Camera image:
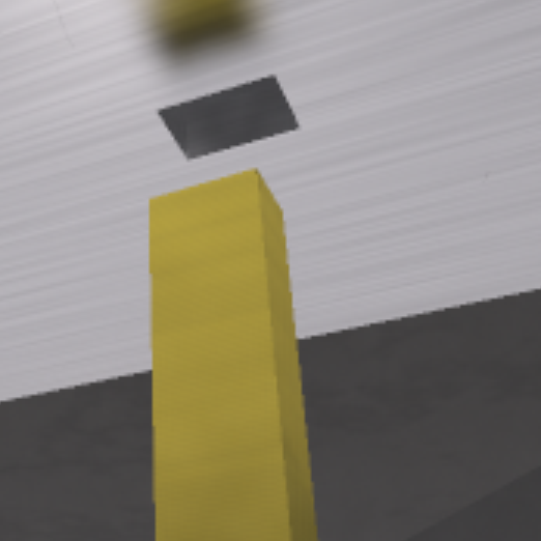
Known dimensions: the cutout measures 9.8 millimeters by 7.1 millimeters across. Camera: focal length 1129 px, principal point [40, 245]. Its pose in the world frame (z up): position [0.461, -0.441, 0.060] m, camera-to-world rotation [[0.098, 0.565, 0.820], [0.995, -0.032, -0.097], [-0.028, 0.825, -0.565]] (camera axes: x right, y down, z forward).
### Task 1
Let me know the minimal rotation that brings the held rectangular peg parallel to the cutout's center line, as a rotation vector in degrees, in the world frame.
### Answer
[-1, 1, 0]
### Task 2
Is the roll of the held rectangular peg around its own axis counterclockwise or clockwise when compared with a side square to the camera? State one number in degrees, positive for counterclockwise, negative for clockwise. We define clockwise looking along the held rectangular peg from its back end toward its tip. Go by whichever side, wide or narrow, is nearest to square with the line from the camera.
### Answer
19
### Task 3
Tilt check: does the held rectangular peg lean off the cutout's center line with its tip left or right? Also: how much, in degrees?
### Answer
0°
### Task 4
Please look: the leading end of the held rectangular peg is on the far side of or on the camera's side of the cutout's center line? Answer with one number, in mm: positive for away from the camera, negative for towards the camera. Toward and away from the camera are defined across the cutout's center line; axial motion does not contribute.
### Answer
-1
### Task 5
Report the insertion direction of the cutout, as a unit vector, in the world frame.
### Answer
[0.00, 0.00, -1.00]
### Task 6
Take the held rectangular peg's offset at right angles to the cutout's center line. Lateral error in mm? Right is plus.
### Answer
-2 mm
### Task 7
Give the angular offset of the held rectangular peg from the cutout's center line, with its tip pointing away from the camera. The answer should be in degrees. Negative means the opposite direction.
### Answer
1
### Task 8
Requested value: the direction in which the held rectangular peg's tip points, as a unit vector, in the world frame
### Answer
[0.02, 0.01, -1.00]
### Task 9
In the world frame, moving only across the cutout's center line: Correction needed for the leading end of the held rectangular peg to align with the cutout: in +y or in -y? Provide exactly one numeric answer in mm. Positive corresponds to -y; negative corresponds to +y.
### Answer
-2
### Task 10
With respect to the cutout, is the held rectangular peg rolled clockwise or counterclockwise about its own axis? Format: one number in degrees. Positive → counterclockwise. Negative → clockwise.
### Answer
1
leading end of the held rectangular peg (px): [215, 205]
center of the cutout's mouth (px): [228, 119]
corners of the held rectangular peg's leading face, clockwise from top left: [148, 199], [256, 167], [282, 211], [178, 239]
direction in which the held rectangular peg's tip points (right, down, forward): [0.04, -0.81, 0.58]
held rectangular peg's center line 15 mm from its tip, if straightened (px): [228, 379]
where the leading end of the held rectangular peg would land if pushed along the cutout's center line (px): [209, 115]
